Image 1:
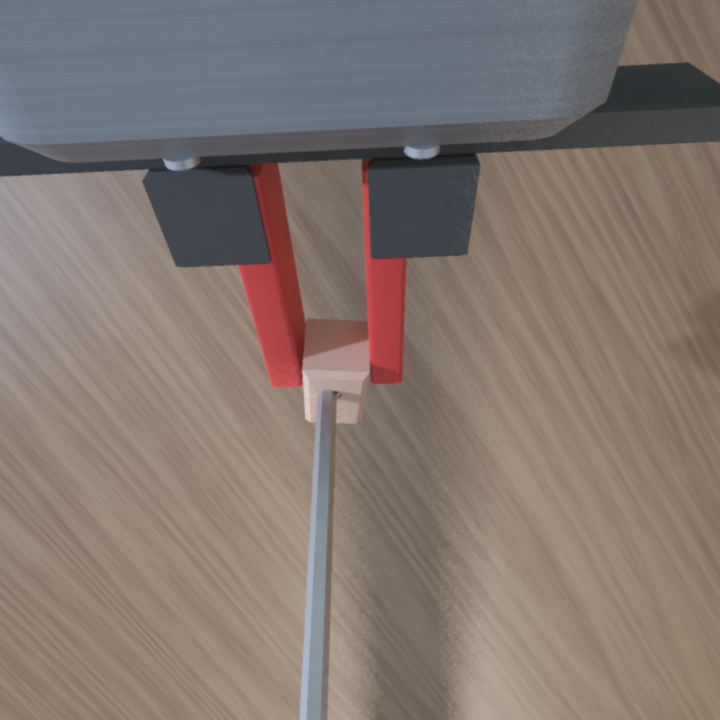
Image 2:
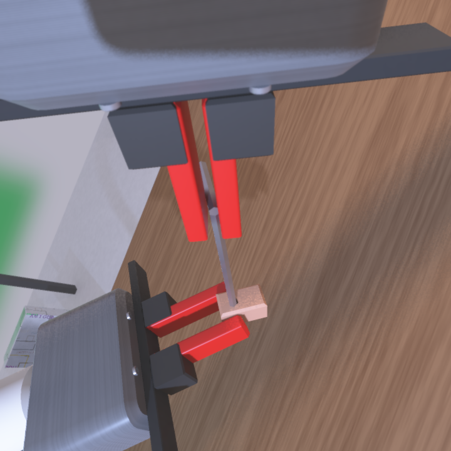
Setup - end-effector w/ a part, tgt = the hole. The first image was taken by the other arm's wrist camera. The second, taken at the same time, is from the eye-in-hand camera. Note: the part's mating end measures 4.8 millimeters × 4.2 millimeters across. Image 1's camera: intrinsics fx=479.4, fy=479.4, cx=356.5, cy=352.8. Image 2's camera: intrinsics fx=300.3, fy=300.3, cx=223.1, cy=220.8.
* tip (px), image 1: (327, 394)
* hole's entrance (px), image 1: (331, 395)
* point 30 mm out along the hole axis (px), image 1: (327, 521)
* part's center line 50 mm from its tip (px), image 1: (317, 630)
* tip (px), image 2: (232, 303)
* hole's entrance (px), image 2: (233, 301)
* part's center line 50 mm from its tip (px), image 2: (222, 254)
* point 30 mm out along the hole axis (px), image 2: (229, 274)
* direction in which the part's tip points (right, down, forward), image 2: [0.12, 0.67, 0.74]
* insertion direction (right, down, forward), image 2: [0.09, 0.67, 0.74]
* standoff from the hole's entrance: 0 mm
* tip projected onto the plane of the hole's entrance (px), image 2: (232, 303)
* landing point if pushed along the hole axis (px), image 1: (327, 393)

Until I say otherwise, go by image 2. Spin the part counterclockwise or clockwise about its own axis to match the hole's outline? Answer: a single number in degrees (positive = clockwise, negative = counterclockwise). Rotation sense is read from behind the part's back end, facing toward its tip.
0

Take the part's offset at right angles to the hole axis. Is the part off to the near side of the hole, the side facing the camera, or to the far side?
near

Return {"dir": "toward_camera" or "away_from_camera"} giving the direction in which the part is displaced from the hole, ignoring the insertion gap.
{"dir": "toward_camera"}

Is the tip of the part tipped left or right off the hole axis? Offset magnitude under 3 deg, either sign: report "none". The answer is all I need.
none
